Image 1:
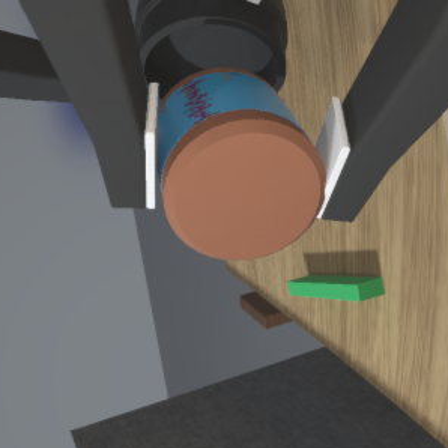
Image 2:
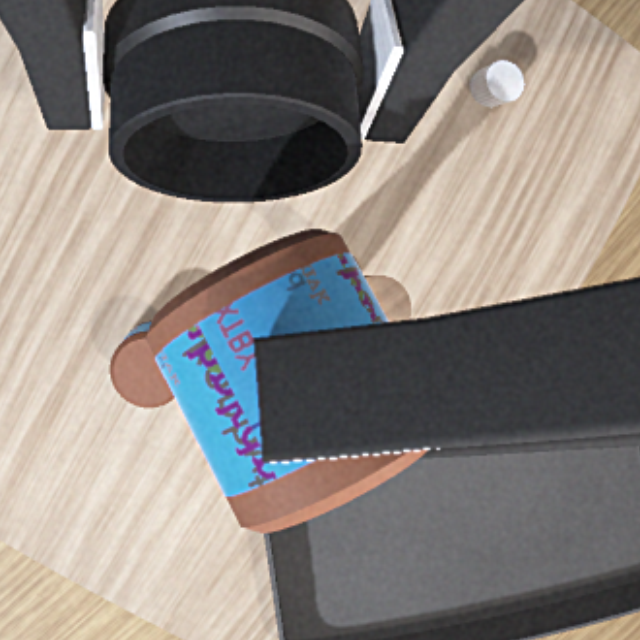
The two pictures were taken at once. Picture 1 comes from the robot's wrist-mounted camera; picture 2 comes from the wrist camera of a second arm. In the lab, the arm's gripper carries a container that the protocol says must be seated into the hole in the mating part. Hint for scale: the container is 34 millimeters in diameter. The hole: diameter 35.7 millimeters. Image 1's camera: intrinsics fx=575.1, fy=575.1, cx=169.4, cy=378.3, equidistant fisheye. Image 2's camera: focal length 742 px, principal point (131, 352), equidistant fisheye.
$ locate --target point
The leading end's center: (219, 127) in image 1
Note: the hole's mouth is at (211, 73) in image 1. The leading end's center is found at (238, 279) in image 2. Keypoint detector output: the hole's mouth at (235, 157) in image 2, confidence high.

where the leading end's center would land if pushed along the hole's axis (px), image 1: (219, 73)
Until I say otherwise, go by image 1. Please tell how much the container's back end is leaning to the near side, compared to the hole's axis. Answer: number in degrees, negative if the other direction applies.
26
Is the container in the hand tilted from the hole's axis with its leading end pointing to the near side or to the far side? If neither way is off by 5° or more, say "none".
far side
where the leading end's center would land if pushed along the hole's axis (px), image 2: (236, 163)
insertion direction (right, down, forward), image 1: [0.04, -0.97, 0.24]
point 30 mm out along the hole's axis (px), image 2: (238, 343)
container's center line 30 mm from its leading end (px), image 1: (243, 186)
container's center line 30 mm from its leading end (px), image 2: (329, 453)
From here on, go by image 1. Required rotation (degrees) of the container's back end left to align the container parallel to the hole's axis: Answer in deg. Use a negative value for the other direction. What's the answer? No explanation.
9
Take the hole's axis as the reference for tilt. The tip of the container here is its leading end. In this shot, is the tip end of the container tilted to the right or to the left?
It's tilted to the left.
